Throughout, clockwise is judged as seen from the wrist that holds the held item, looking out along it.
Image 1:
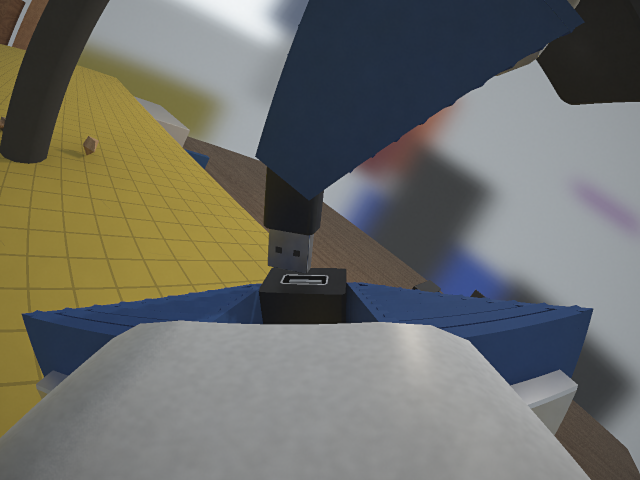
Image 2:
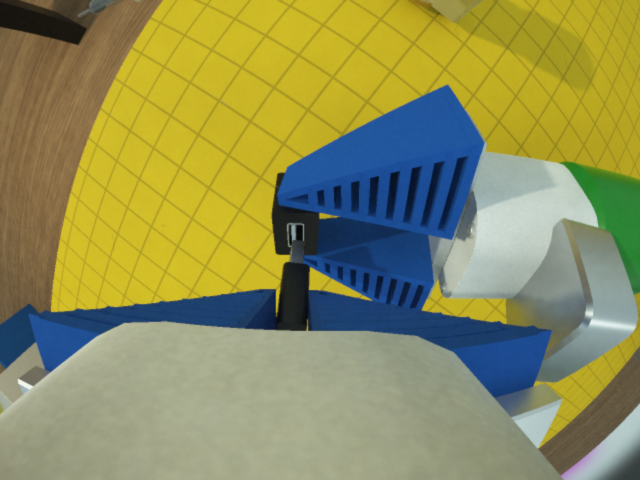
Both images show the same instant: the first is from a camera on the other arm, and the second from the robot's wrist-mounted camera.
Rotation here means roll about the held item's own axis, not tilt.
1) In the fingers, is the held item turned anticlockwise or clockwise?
clockwise

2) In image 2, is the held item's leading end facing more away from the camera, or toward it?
away
